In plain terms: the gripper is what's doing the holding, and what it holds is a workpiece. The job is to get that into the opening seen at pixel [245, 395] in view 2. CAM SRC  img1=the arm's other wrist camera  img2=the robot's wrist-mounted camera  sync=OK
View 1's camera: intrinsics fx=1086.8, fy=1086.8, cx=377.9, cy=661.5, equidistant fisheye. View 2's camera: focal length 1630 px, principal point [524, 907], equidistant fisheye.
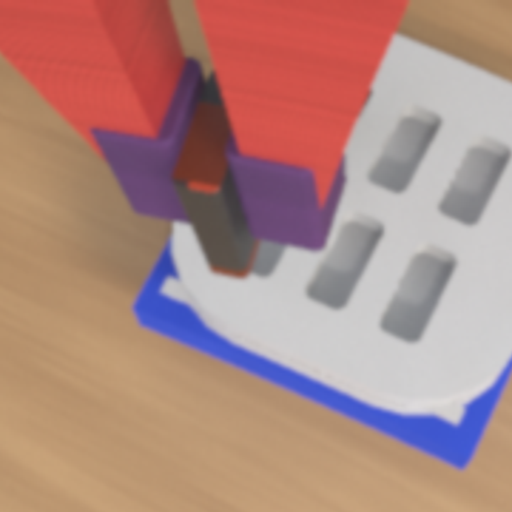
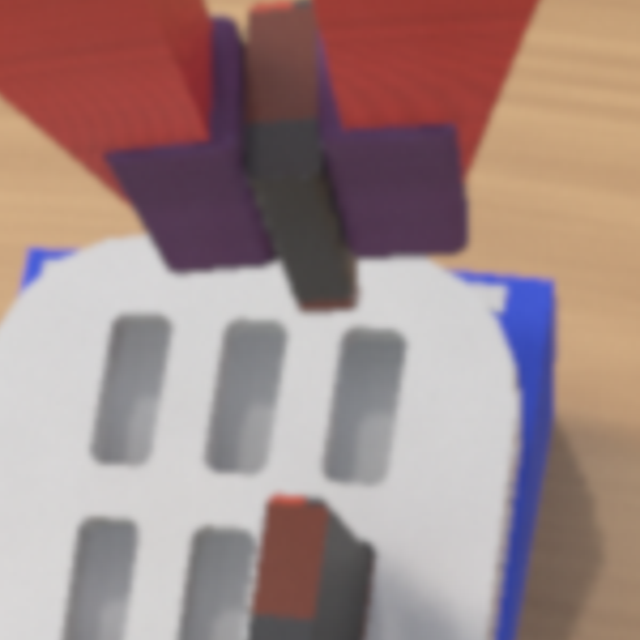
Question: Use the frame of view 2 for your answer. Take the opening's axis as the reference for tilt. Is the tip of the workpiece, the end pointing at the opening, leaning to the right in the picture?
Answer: No
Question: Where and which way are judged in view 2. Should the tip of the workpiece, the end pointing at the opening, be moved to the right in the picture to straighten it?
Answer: Yes
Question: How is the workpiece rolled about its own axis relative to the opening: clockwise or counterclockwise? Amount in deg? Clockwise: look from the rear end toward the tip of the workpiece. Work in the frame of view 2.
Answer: 10° counterclockwise
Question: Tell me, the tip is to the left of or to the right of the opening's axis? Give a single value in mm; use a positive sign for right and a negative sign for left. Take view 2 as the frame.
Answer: 13
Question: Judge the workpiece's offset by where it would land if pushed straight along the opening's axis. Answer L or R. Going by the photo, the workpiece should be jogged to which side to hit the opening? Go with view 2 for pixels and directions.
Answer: L
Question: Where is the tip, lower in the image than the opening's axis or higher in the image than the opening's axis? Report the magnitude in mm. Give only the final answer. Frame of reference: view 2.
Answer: 9 mm higher
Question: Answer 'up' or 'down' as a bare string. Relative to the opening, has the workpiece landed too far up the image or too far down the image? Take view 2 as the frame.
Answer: up
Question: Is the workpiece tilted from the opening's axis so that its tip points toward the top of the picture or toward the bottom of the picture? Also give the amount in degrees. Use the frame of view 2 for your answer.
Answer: 2° down
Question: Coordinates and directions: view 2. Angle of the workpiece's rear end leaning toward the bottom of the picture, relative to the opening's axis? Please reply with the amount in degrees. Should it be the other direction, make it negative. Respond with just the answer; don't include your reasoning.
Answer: -2
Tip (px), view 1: [244, 224]
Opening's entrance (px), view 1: [345, 259]
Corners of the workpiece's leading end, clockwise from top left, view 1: [241, 170], [281, 179], [247, 281], [207, 272]
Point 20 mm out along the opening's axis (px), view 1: [350, 210]
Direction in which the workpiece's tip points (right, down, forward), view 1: [0.00, 0.00, 1.00]
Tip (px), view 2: [326, 234]
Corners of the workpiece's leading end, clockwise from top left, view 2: [295, 160], [357, 156], [359, 310], [295, 315]
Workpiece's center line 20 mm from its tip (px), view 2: [300, 143]
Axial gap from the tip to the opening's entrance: 25 mm
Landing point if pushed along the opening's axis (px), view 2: [365, 312]
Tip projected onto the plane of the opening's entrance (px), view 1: [251, 284]
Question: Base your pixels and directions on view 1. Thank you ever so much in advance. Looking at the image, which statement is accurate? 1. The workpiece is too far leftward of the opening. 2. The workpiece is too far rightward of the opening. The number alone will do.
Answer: 1
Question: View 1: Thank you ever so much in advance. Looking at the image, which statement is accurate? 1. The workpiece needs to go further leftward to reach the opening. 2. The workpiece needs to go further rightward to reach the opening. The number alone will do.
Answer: 2
